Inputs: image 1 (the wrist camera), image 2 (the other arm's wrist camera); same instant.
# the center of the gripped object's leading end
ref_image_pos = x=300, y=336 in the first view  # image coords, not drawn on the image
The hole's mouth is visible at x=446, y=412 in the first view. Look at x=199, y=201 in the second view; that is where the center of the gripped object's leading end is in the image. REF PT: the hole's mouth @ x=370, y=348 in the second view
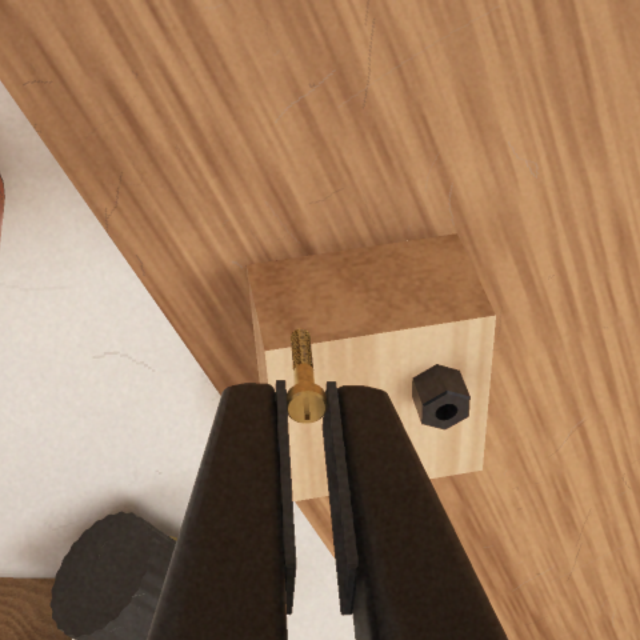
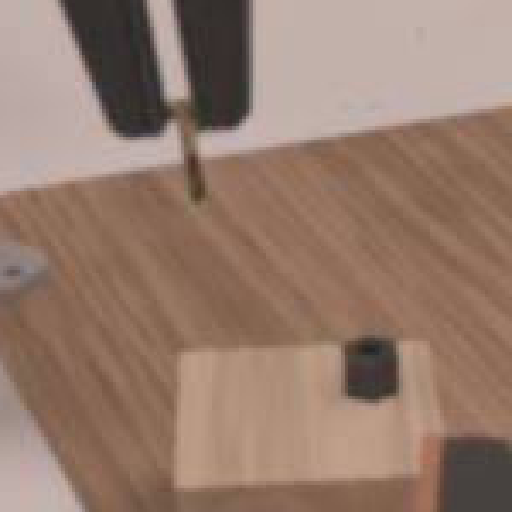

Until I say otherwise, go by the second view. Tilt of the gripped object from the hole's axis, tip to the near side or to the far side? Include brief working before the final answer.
If it were straight, the gripped object would be seen about 65° from end-on
It's seen about 72° from end-on
Its rear end leans 72 - 65 = 7° to the far side, so its tip points to the near side
So: near side
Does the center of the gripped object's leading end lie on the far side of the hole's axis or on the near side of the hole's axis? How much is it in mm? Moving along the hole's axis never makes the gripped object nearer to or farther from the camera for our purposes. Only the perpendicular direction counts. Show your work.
The second view: tip at x=199, y=201, hole at x=370, y=348
The first view: tip at x=300, y=336, hole at x=446, y=412
Let g be the gap along the axis, d the offset away from the second view's camera, and s the offset to the right in the second view
s ≈ -26.9 mm
In the second view it looks 25.8 mm out along the axis: 0.87 g + 0.5 d + 0.02 s = 25.8
In the first view it looks -18.2 mm out along the axis: 0.74 g - 0.64 d + 0.19 s = -18.2
Solving: g = 11.1 mm, d = 33.3 mm
So: 33.3 mm to the far side
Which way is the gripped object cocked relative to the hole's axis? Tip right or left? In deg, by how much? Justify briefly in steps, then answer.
Tip at x=199, y=201
10 mm back along its center line: x=189, y=145
If it were straight, that would be at x=195, y=147
The difference has a component of 6.6 px left
At about 6.03 px/mm, that's 6.6 / 6.03 = 1.1 mm
Its rear end leans asin(1.1 / 10) = 6° that way, so its tip points right
So: 6 degrees right
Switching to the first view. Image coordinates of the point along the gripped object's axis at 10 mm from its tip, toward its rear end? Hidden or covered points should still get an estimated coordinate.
x=303, y=375
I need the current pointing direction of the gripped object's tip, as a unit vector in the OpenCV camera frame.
[-0.04, -0.58, 0.81]
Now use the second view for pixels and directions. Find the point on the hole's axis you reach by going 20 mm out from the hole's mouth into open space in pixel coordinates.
x=367, y=238
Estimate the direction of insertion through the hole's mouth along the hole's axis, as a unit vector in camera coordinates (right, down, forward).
[-0.04, 0.85, 0.53]
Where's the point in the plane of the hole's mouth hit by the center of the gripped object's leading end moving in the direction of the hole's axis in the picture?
x=204, y=260
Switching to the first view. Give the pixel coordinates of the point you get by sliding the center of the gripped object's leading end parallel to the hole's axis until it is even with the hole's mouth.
x=288, y=290
